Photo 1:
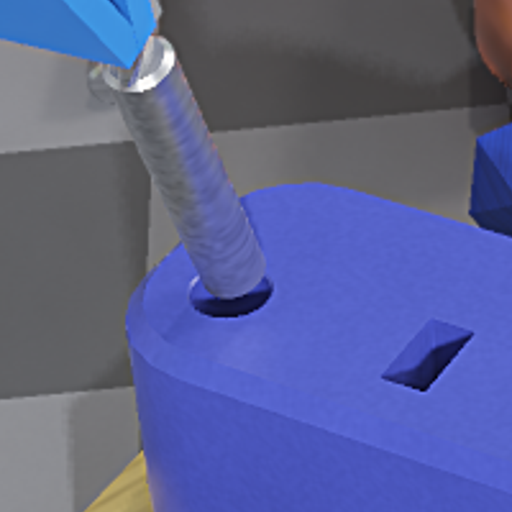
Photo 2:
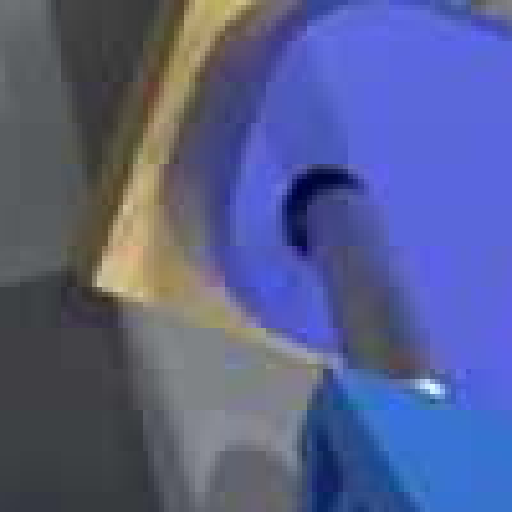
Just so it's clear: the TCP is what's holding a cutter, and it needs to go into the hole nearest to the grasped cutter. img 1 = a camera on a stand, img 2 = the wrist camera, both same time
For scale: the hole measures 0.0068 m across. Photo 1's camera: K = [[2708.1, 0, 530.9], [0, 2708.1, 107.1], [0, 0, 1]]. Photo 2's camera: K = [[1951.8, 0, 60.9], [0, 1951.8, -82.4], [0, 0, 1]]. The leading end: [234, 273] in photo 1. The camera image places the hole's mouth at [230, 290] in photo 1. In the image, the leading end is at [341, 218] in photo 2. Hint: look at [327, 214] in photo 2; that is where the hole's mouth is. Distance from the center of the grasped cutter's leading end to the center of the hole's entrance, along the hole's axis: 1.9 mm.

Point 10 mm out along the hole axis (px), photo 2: [362, 227]
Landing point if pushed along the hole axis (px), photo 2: [335, 215]
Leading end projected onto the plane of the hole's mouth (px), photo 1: [236, 292]
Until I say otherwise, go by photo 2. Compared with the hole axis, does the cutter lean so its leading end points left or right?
Right
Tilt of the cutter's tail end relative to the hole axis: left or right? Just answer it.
Left
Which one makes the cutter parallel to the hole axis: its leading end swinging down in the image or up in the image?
Down
